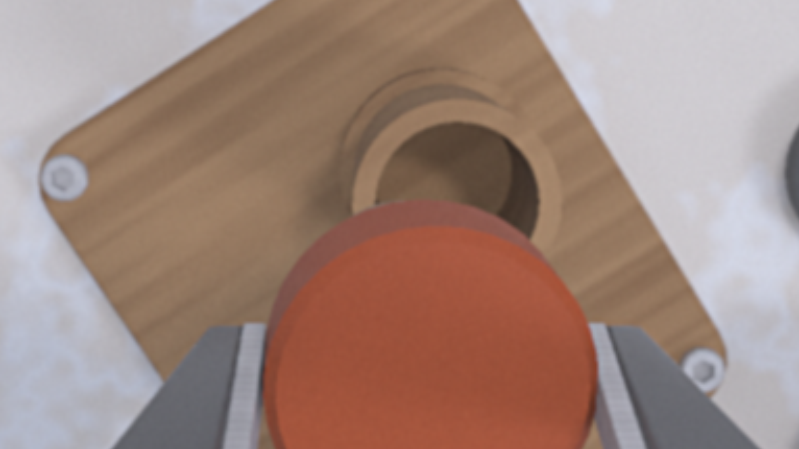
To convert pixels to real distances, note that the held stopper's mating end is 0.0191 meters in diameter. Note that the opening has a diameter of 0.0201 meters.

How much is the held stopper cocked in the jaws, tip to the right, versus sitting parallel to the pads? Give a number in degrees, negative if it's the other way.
-4
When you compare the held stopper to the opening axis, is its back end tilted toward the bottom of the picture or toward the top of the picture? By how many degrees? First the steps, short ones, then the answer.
Tip at (400, 284)
20 mm back along its center line: (420, 351)
If it were straight, that would be at (407, 335)
The difference has a component of 17.0 px toward the bottom of the picture
At about 11.34 px/mm, that's 17.0 / 11.34 = 1.5 mm
Its back end leans asin(1.5 / 20) = 4° that way, so its tip points toward the top of the picture
Final answer: 4° down
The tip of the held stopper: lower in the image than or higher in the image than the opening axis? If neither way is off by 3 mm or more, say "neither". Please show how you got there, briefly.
Tip at (400, 284), opening at (457, 203)
Gap along the axis ≈ 25.8 mm
Pushed straight in, it lands at (393, 237)
Its miss has a component of 33.8 px toward the bottom of the picture
Scale that way ≈ 8.12 px/mm
Offset = 33.8 / 8.12 = 4.2 mm
Final answer: Lower
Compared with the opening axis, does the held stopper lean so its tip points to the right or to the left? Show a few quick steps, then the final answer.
Tip at (400, 284)
20 mm back along its center line: (420, 351)
If it were straight, that would be at (407, 335)
The difference has a component of 13.2 px to the right
At about 11.66 px/mm, that's 13.2 / 11.66 = 1.1 mm
Its back end leans asin(1.1 / 20) = 3° that way, so its tip points to the left
Final answer: Left
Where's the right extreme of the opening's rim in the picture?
(539, 203)
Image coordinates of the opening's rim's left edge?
(374, 203)
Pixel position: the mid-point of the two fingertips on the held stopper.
(423, 342)
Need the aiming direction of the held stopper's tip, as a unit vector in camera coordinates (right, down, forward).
[-0.06, -0.22, 0.97]
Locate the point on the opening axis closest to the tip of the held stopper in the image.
(477, 243)
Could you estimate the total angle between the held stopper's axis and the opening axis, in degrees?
5
